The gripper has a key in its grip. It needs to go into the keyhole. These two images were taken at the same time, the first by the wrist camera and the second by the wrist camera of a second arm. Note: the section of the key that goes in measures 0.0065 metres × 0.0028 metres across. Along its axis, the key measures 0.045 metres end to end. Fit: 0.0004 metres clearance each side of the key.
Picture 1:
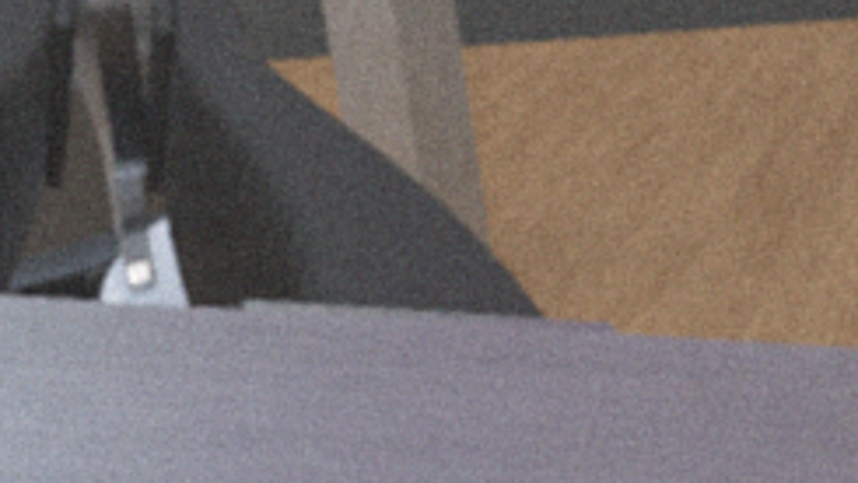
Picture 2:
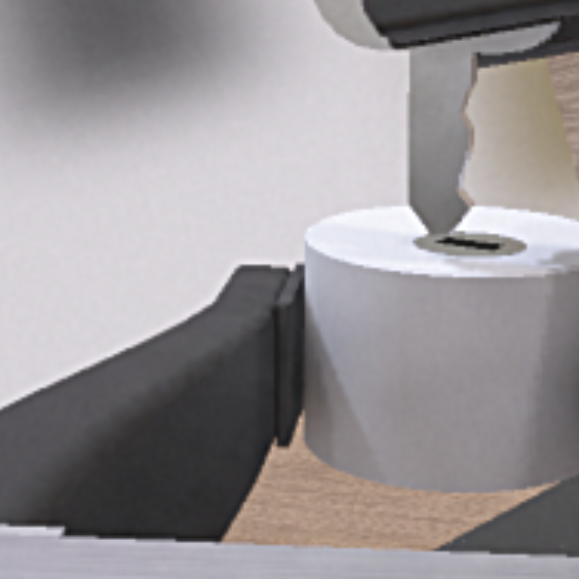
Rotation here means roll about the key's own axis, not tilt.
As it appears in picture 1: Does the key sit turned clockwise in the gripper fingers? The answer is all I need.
No

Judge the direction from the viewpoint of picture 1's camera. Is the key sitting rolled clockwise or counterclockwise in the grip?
Counterclockwise

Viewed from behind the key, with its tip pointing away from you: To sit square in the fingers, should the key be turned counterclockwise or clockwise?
Clockwise

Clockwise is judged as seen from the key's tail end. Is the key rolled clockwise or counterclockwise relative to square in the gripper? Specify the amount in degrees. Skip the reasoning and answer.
11° counterclockwise
